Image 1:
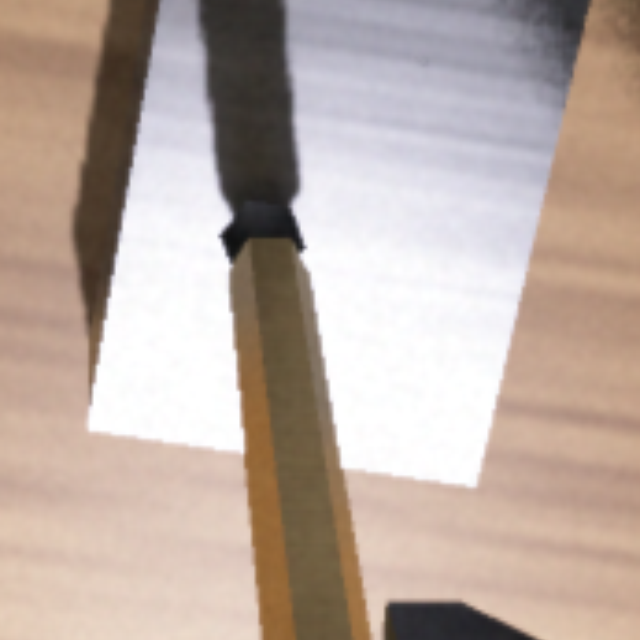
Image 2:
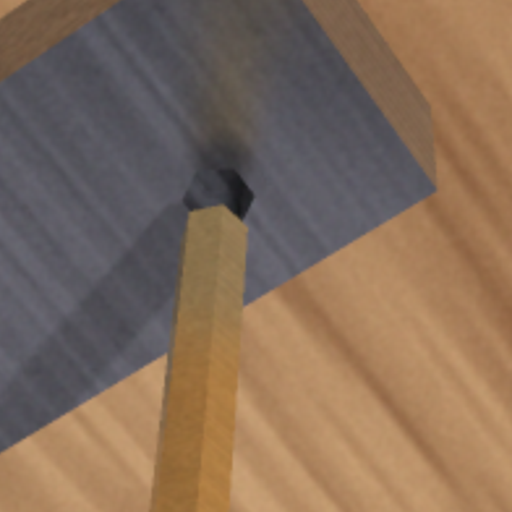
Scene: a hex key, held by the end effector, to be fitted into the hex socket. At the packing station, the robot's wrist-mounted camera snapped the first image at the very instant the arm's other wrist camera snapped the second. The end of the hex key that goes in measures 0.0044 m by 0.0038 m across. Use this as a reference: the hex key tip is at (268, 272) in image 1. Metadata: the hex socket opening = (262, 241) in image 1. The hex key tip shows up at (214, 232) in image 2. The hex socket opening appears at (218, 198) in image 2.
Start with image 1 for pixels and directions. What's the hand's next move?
Twist the hex key 9 deg clockwise, as seen from its rear end. Then guide it straight in.
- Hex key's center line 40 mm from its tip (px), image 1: (314, 621)
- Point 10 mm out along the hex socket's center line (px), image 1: (272, 310)
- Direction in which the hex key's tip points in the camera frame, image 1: [0.00, -0.47, 0.88]
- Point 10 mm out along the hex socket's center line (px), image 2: (211, 274)
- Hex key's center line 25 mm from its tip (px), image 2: (193, 457)
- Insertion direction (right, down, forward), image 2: [0.00, -0.61, 0.79]
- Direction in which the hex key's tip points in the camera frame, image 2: [0.01, -0.62, 0.79]
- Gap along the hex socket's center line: 5 mm
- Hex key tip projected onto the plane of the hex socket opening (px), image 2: (217, 197)
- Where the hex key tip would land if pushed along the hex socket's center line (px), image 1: (264, 241)

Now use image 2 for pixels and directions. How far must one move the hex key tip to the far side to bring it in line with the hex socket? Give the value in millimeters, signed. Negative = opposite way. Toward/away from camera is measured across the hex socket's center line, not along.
0
